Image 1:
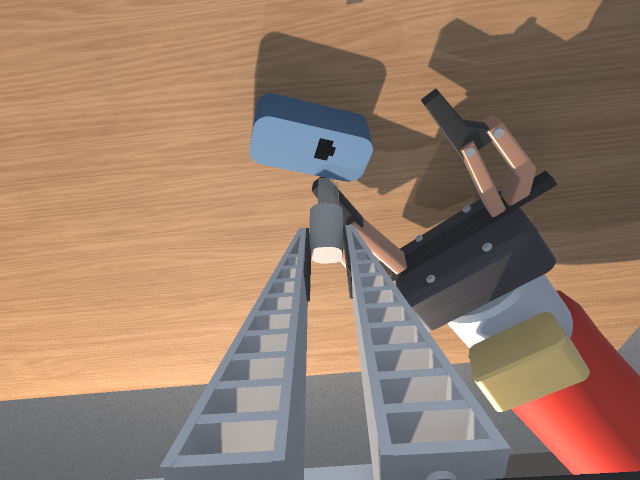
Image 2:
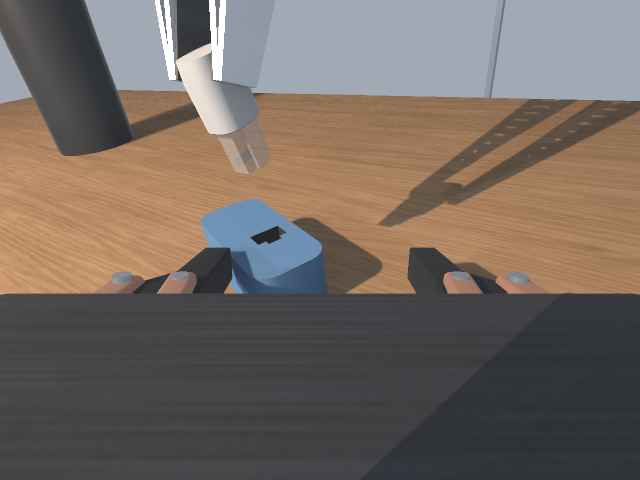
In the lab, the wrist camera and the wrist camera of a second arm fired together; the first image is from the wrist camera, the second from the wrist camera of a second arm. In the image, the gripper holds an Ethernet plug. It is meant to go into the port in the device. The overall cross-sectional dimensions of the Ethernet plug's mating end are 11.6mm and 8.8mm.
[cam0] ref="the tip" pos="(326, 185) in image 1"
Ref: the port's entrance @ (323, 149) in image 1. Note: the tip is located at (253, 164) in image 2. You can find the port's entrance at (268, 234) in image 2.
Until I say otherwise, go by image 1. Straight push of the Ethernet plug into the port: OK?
No. Tilt the Ethernet plug's tail end 3° right and 13° toward the camera, pivoting on its tip. Turn it 20° clockwise, as seen from its tail end. Then guide it straight in.
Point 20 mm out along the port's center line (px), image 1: (325, 174)
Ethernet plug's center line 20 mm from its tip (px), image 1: (326, 222)
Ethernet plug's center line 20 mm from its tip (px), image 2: (227, 107)
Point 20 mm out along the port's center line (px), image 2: (258, 186)
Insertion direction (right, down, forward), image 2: [0.10, 0.84, 0.54]
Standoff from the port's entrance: 28.4 mm
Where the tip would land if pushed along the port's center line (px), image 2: (268, 235)
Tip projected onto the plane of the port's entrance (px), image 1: (324, 149)
